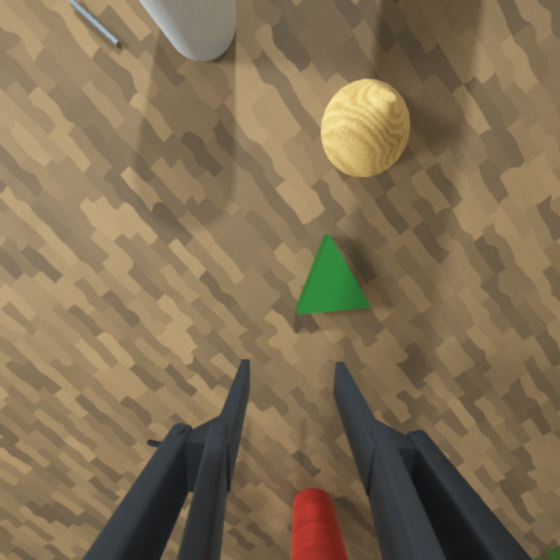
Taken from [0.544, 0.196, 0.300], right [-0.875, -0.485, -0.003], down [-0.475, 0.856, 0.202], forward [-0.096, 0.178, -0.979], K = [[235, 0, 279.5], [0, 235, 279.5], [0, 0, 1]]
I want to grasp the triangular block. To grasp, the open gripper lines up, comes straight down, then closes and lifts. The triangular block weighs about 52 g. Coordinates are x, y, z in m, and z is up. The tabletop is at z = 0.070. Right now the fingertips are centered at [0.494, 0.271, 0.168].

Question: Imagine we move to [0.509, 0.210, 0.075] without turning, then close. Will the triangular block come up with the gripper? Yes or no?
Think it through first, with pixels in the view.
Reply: Open fingertips: [278, 261] and [333, 263]
Their height above the table: 0.005 m
Way in: a finger hits the triangular block at [339, 253].
Answer: No

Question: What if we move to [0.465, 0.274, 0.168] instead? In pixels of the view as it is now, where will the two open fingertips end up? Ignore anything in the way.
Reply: [287, 398] and [369, 401]

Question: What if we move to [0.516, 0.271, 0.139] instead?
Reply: [228, 338] and [300, 341]
